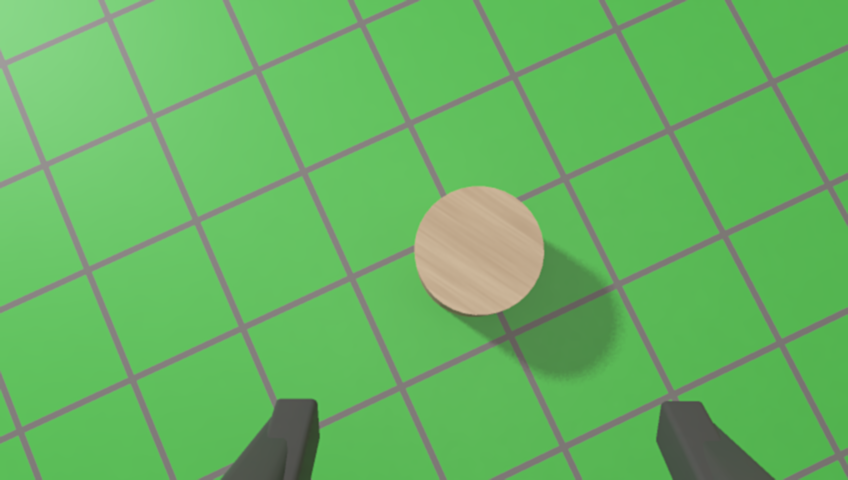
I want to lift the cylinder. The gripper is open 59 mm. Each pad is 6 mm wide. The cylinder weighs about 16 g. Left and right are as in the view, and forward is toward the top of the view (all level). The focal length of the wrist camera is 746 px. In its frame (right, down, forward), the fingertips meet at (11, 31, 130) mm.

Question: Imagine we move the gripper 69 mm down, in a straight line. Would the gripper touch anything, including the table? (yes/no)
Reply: no

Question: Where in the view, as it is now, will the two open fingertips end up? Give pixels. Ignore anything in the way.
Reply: (357, 389) and (579, 391)

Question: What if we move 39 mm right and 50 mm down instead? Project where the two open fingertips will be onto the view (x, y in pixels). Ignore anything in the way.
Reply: (509, 395) and (755, 397)

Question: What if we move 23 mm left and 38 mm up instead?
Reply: (89, 453) and (563, 457)

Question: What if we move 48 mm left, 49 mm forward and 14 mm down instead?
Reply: (95, 163) and (386, 164)

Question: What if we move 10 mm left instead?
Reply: (259, 419) and (597, 421)

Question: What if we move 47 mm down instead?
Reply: (348, 397) and (597, 398)

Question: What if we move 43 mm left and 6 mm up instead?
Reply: (60, 423) and (412, 425)
